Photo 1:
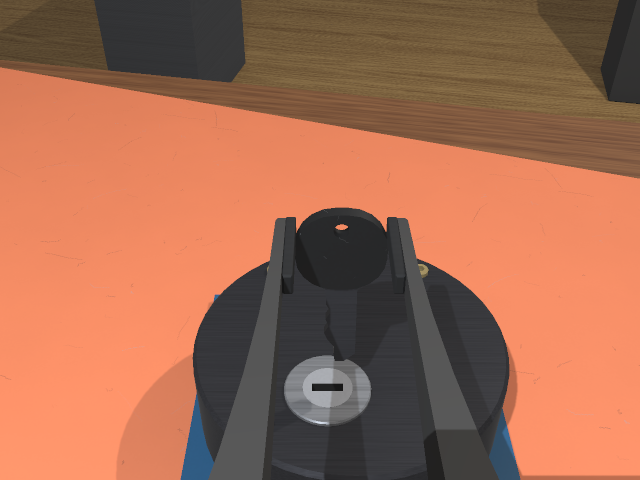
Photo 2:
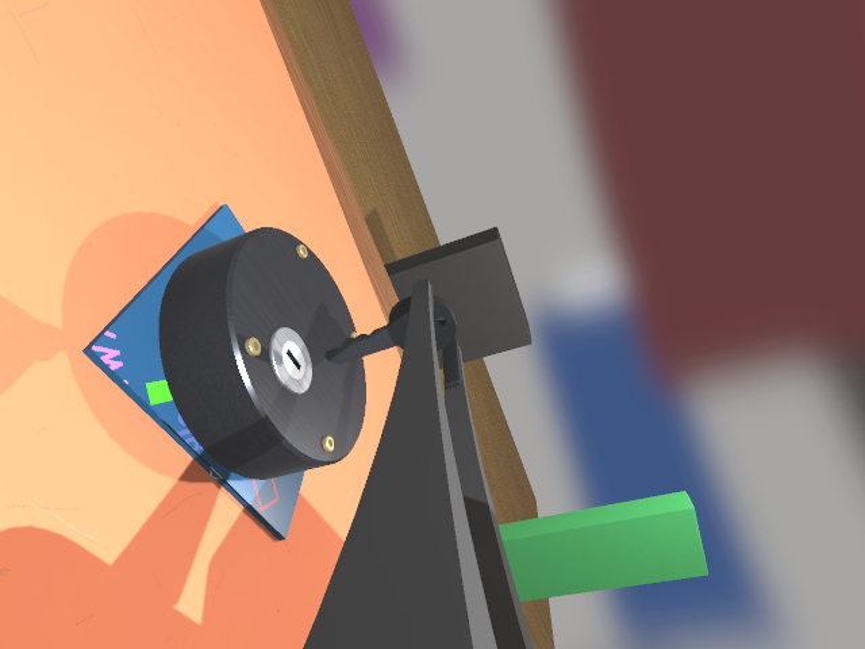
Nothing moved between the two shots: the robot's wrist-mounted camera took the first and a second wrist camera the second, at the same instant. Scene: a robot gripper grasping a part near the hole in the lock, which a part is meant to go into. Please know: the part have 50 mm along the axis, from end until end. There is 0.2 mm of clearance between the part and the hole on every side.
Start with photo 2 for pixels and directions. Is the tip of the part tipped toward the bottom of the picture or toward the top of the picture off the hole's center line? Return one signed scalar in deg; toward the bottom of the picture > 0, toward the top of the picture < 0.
1
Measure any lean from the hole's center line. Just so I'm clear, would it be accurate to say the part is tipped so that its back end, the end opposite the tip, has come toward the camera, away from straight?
No
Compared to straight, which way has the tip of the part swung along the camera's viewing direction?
Toward the camera
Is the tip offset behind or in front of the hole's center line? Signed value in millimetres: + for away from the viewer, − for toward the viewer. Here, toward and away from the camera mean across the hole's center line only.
2
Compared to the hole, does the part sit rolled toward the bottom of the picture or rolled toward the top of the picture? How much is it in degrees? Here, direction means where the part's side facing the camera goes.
0°
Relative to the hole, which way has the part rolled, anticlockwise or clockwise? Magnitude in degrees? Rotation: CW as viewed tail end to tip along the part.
0°
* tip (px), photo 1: (339, 357)
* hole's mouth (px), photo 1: (327, 387)
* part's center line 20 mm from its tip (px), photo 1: (340, 304)
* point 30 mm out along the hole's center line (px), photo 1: (328, 313)
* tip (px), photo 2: (326, 356)
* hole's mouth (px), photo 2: (293, 359)
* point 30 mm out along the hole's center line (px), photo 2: (366, 337)
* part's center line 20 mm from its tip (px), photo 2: (375, 340)
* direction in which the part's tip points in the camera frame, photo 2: [-0.93, 0.31, 0.22]
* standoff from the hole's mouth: 12 mm
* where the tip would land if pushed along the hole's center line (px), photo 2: (298, 365)
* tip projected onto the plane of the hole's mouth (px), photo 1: (338, 385)
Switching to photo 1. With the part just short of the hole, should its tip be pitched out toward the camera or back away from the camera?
Back away from the camera
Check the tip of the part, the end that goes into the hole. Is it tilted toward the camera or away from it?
Toward the camera
